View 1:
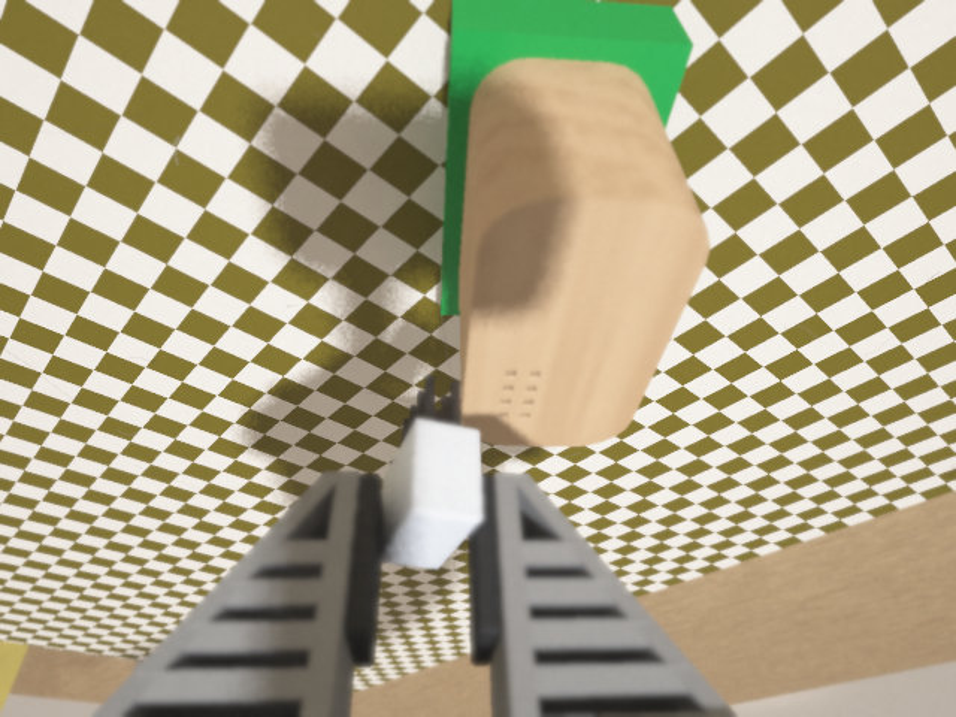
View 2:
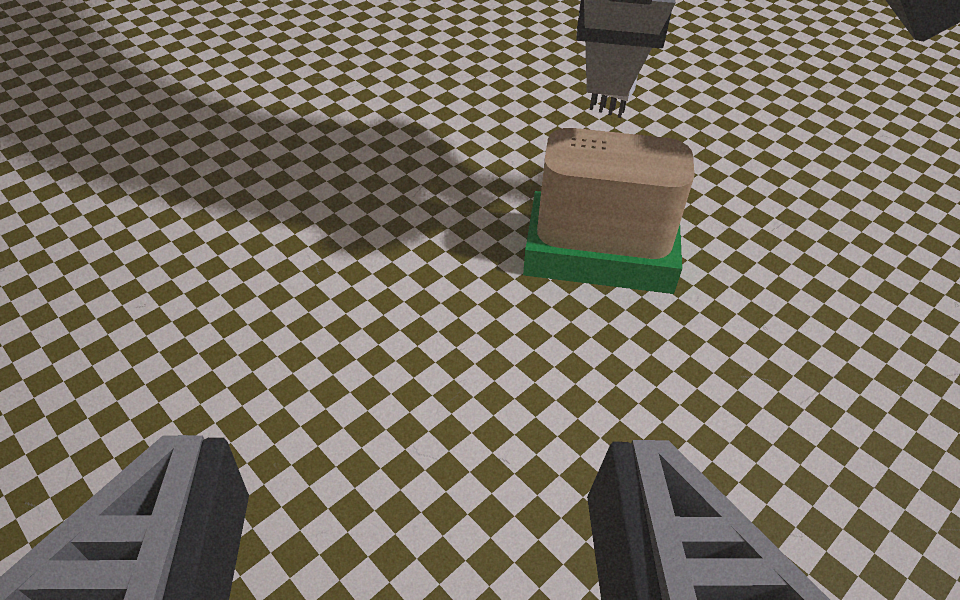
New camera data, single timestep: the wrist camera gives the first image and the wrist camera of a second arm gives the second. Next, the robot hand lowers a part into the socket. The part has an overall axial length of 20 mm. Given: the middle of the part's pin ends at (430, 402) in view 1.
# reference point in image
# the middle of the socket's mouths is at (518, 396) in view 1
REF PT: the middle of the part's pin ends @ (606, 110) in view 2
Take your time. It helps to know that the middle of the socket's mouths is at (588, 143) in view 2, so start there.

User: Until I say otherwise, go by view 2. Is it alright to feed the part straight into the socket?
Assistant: No. Twist the part 17° counterclockwise, as seen from its tail end. Move the part 4.5 mm left and 13.5 mm to the near side. Then slide it straight in.
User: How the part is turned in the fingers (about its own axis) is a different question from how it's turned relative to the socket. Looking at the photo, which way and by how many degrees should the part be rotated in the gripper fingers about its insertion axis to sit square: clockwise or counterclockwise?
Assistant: counterclockwise, 17°
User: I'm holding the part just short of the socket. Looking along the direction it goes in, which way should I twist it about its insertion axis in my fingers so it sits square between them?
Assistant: Counterclockwise
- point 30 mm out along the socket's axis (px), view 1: (536, 598)
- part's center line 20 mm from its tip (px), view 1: (426, 542)
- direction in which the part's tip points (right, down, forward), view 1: [-0.03, -0.76, 0.65]
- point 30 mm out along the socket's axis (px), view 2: (601, 64)
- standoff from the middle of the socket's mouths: 5.2 mm
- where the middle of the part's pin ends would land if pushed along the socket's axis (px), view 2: (604, 123)
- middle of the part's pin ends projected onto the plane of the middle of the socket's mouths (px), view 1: (430, 373)
